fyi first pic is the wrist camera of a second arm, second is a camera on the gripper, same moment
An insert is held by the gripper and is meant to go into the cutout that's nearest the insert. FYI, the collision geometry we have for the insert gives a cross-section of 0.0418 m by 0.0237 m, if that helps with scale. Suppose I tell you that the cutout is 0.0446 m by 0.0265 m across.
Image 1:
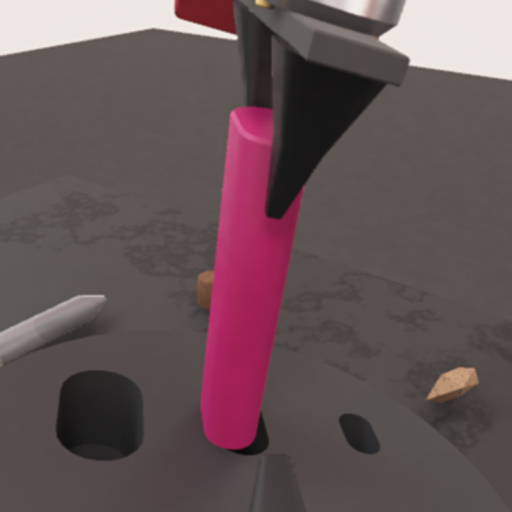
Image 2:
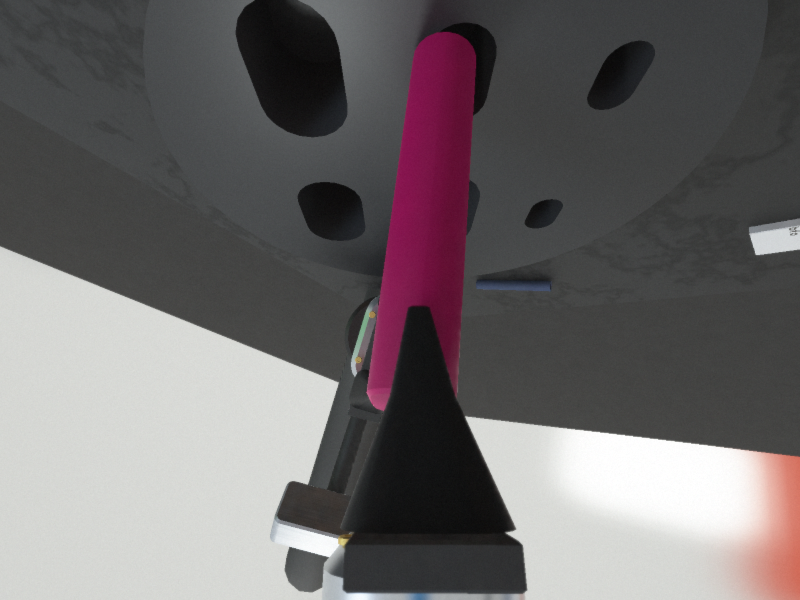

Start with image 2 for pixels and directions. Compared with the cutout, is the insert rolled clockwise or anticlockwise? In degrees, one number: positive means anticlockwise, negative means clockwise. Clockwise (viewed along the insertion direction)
0
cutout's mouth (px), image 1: x=239, y=423
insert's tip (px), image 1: x=227, y=420
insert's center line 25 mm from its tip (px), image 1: x=233, y=377
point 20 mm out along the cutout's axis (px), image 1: x=249, y=390
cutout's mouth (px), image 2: x=457, y=78
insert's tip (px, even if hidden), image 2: x=442, y=81
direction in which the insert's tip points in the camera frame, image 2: [0.11, -0.92, 0.38]
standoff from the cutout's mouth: 1.3 mm
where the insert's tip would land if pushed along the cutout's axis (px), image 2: x=442, y=79
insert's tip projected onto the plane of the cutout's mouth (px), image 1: x=226, y=422
